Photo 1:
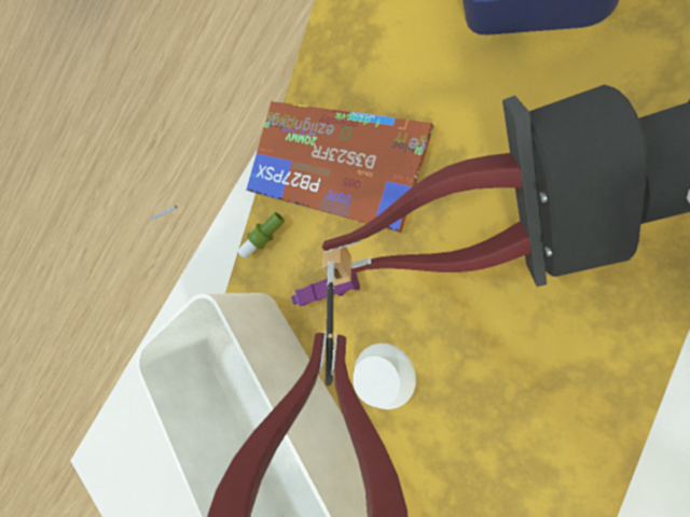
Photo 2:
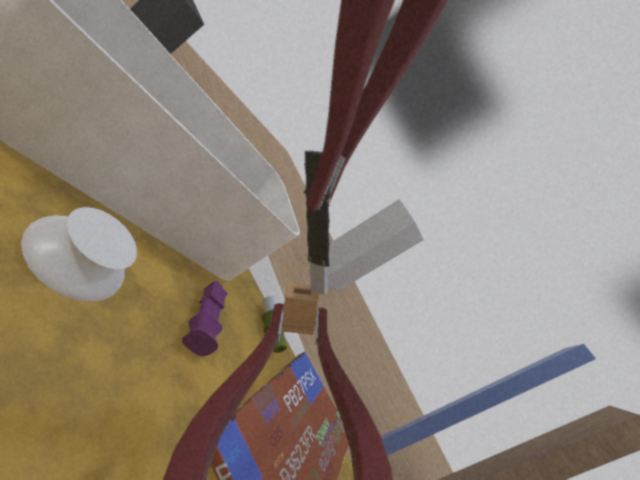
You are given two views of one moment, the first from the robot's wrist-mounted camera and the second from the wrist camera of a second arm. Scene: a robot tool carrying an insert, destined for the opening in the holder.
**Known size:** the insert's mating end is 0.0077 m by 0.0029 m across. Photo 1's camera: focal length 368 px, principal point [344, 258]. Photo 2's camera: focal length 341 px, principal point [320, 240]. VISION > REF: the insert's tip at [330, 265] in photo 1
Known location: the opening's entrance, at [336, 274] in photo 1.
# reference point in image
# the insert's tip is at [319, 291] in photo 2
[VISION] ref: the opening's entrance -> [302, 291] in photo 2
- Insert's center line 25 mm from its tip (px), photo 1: [330, 301]
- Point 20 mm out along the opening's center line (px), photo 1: [334, 299]
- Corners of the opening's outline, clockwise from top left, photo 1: [330, 269], [336, 268], [342, 278], [336, 280]
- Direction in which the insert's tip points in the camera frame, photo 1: [-0.01, -0.74, 0.67]
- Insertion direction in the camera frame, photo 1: [0.03, -0.65, 0.76]
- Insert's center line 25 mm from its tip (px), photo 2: [318, 247]
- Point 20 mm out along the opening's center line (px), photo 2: [306, 256]
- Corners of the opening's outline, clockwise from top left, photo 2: [294, 287], [311, 289], [311, 294], [293, 292]
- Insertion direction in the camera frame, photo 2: [-0.11, 0.87, 0.48]
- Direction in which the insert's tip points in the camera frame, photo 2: [0.01, 0.88, 0.48]
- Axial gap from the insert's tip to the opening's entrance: 1 mm
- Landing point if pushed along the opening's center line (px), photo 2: [318, 292]
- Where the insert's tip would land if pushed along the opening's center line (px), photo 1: [330, 264]

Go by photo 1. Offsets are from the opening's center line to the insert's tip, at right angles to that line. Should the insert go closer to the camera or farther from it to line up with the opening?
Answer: Farther

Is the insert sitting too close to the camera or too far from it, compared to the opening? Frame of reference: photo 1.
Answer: Too close

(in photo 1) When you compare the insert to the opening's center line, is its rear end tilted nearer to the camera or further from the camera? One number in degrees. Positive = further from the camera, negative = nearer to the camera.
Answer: 7

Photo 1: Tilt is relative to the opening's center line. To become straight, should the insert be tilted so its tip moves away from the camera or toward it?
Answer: It should be tilted so its tip moves away from the camera.

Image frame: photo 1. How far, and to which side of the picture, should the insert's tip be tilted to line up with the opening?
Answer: 3° to the right

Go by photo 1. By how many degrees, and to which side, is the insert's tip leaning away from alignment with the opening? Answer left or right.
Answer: 3 degrees, left

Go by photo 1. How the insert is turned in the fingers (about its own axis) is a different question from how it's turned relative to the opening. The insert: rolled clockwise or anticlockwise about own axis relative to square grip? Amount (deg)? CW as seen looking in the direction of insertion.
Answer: 0 degrees

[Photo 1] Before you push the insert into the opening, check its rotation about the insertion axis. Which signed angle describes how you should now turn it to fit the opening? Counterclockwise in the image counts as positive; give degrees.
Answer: +29°

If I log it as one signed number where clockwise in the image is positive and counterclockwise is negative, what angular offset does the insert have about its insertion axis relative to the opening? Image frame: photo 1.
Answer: 29°
